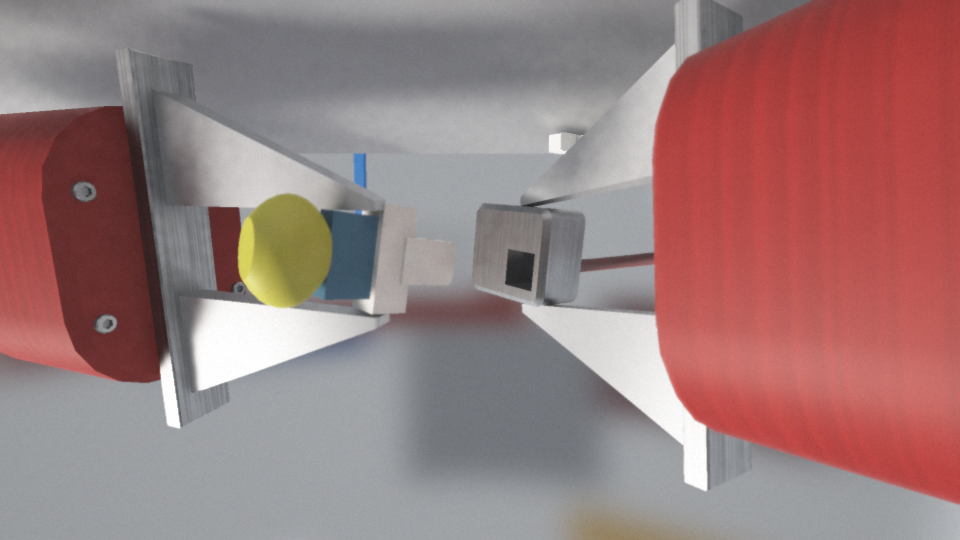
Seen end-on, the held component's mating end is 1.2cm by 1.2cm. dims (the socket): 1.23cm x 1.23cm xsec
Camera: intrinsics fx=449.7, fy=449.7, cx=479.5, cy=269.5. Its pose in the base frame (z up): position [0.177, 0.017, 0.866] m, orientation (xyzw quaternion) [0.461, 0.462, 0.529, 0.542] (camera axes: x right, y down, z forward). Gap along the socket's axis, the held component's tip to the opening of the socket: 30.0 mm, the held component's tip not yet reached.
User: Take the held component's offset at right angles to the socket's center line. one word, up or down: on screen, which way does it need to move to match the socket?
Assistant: down

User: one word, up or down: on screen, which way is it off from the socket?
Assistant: up
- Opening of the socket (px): (519, 269)
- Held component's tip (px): (442, 261)

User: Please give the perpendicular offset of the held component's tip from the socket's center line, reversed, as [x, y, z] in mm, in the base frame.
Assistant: [-1.7, 1.3, 3.3]
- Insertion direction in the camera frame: [0.75, -0.04, 0.65]
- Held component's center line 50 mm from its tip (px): (263, 249)
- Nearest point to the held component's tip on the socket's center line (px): (446, 274)
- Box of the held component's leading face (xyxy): [430, 243, 456, 281]

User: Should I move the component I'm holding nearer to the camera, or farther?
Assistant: I should move it nearer.

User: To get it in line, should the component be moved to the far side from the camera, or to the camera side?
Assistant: To the camera side, 2 mm.

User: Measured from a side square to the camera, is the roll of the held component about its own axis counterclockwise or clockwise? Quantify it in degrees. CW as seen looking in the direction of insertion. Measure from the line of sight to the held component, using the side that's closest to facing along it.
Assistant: Clockwise, 5 degrees

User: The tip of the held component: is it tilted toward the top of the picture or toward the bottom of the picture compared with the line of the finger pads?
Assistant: Down
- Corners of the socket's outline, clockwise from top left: (508, 248), (534, 253), (531, 291), (504, 284)
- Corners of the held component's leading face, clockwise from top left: (434, 243), (456, 246), (451, 281), (430, 275)

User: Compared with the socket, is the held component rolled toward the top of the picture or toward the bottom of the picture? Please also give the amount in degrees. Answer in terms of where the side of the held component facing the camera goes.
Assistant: Up, 1 degree
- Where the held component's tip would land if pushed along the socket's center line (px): (515, 259)

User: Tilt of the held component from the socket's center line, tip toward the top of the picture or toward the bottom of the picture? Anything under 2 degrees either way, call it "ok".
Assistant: Down

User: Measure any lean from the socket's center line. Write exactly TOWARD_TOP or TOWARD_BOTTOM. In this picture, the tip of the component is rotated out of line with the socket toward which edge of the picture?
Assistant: TOWARD_BOTTOM

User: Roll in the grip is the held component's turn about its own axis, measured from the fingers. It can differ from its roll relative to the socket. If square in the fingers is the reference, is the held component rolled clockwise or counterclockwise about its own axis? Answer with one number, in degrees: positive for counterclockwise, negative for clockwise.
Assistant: 0

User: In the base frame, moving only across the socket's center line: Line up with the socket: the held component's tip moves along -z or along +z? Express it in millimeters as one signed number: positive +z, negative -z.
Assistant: 3

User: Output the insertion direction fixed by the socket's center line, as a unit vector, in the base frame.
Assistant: [0.66, 0.75, 0.05]
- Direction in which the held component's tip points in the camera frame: [0.70, 0.04, 0.72]

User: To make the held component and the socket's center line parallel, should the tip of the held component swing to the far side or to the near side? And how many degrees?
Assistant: Near side, 5 degrees
